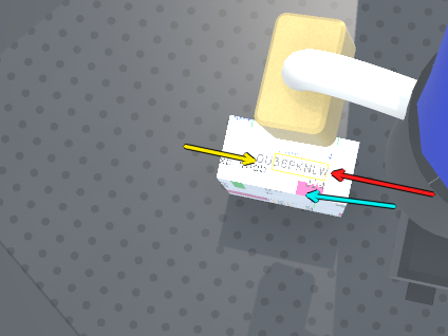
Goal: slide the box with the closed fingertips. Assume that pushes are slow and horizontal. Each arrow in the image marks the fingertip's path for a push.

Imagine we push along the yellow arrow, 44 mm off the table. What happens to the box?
It slides along with almost no turn.
